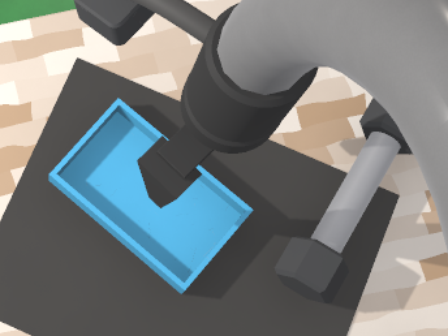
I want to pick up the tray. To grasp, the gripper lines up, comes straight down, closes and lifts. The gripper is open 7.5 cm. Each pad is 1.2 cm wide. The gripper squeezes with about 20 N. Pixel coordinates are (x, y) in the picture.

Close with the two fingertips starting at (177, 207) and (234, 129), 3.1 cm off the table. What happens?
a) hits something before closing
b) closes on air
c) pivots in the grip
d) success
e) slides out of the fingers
b
